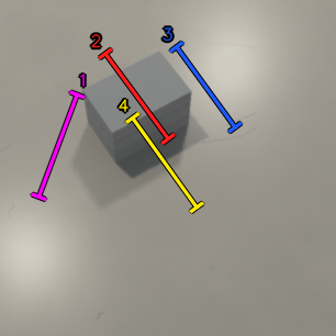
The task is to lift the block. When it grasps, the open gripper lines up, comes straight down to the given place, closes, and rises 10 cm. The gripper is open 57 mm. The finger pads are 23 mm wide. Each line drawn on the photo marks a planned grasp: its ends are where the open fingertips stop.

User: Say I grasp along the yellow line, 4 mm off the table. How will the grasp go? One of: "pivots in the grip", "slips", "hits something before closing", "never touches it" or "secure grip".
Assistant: hits something before closing
